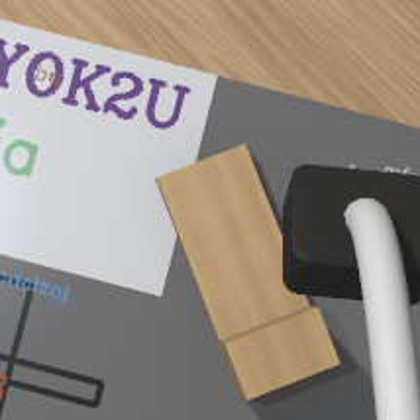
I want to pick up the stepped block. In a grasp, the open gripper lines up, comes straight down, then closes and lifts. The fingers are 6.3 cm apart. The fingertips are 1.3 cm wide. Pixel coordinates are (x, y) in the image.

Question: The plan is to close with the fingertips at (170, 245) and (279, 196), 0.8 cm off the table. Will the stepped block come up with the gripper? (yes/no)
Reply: yes
